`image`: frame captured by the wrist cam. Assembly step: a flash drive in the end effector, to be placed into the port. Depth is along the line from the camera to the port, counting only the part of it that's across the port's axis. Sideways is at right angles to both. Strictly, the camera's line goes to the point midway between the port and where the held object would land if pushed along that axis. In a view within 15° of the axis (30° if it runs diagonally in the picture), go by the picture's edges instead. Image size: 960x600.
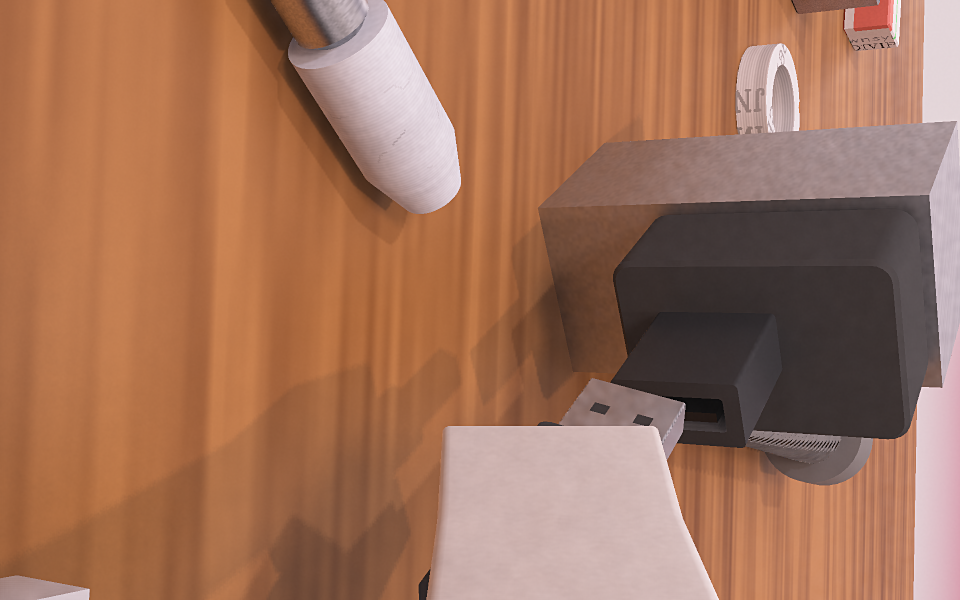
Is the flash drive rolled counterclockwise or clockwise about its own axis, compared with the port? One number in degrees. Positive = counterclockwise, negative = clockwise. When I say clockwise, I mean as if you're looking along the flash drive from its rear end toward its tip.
-14
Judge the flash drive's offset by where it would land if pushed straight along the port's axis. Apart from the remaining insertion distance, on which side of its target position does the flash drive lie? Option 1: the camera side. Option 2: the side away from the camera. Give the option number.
1
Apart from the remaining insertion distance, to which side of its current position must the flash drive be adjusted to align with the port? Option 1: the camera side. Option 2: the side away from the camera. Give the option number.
2
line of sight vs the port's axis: 38°
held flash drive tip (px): x=636, y=404
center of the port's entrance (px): x=676, y=413
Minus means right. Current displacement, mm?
4.7 mm
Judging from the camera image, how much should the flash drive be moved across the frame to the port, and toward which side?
4.7 mm toward the right
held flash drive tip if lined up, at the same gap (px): x=659, y=442
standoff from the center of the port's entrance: 6.7 mm
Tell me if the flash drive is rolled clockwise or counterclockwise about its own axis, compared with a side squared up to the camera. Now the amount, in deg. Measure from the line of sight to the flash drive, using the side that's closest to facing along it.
22° counterclockwise
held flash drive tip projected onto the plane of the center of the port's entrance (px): x=655, y=376
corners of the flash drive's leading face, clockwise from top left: x=591, y=376, x=686, y=402, x=683, y=432, x=589, y=406
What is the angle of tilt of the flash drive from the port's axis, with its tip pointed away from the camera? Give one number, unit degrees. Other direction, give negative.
0
